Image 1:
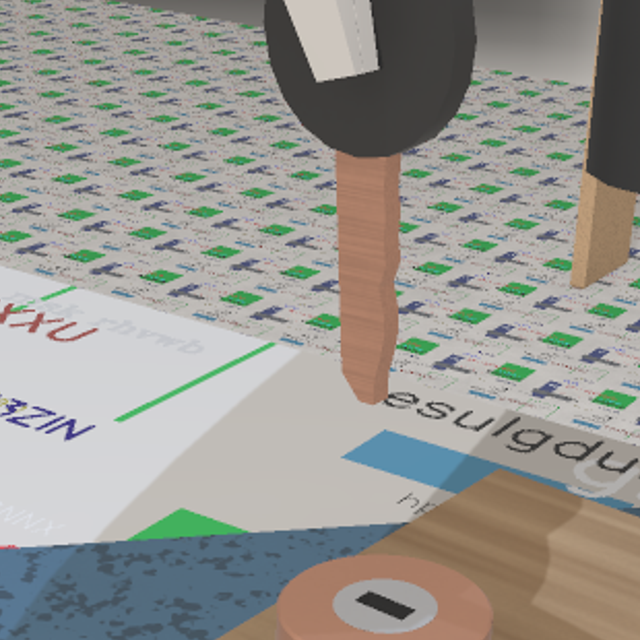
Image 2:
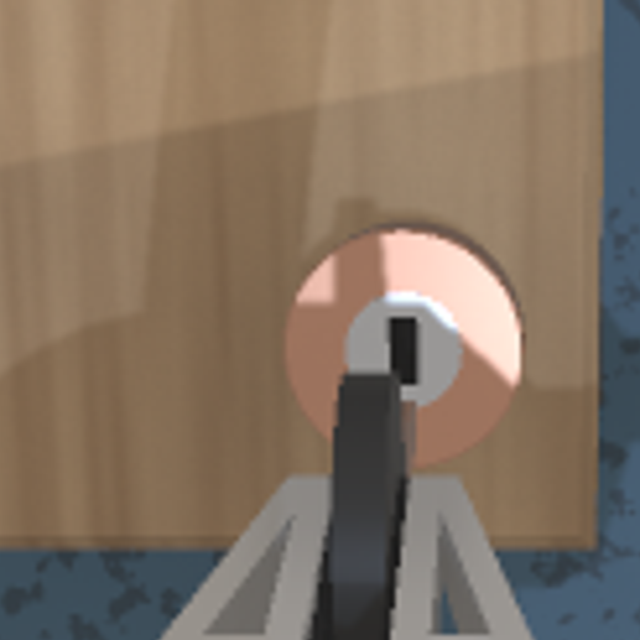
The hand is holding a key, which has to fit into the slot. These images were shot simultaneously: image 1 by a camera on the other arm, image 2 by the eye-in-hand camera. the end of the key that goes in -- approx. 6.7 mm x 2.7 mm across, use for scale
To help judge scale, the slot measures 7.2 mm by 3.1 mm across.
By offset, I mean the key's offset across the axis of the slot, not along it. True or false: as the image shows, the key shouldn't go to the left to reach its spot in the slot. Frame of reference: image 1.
True

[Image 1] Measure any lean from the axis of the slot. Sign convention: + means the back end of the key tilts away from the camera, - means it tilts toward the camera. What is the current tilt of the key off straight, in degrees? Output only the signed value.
+2

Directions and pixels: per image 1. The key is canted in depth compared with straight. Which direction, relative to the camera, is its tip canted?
Toward the camera

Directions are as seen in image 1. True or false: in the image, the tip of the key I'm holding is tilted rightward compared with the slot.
True
